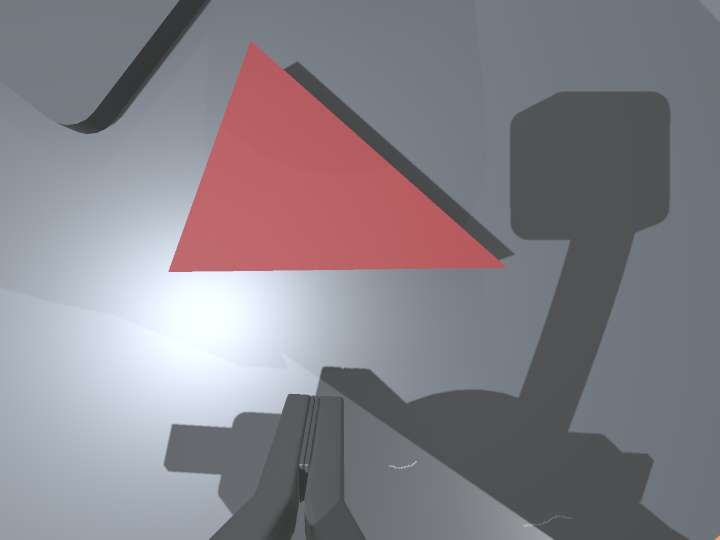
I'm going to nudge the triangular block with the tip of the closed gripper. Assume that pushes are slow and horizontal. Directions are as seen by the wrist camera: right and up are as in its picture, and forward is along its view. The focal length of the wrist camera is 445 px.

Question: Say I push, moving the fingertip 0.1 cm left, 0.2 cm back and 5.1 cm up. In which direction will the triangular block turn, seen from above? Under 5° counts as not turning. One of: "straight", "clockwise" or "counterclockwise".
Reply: straight

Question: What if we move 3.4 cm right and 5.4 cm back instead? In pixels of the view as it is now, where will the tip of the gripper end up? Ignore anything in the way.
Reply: (515, 535)
